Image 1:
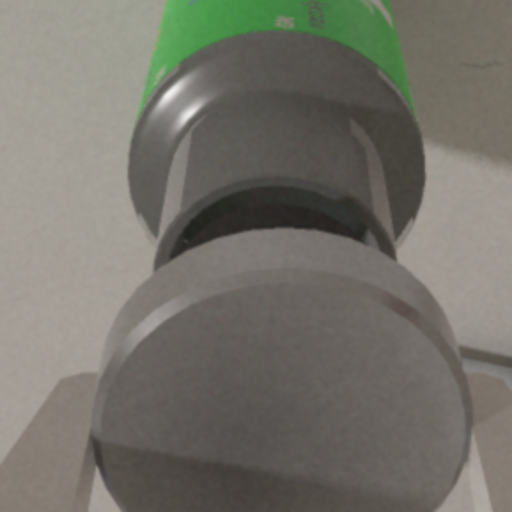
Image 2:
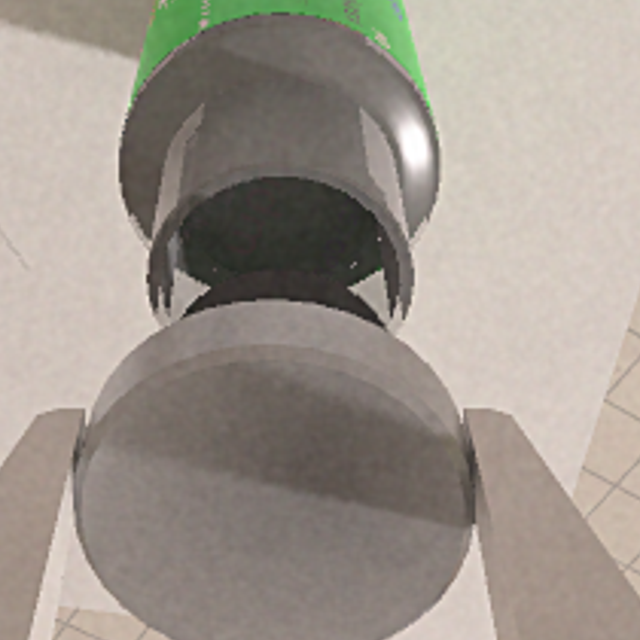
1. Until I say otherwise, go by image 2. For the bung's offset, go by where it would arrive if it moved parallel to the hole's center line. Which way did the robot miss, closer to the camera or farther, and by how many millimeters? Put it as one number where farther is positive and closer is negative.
+5 mm
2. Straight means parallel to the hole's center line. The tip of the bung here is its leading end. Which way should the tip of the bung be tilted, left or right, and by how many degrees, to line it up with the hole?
Left, 2 degrees
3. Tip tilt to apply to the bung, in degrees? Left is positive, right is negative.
+2°
